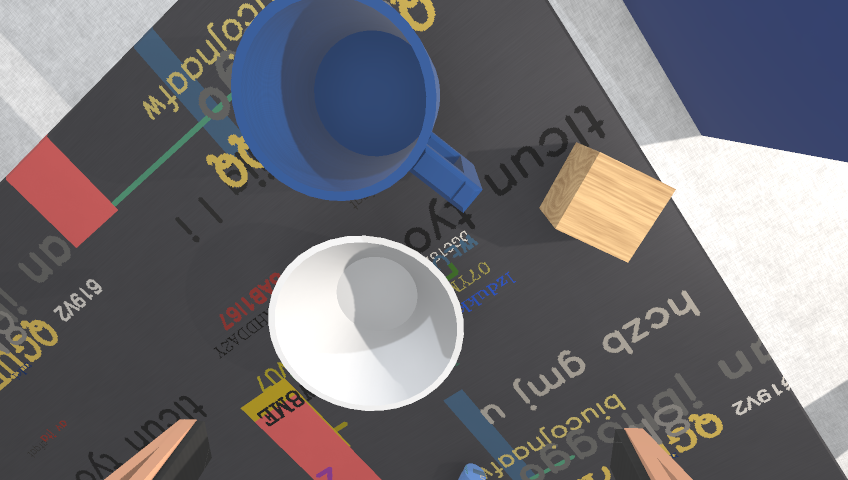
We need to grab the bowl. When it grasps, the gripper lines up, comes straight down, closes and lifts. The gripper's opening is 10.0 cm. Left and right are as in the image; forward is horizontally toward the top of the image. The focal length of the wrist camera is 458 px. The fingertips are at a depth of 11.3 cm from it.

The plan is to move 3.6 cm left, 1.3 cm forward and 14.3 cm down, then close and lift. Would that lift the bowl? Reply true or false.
false
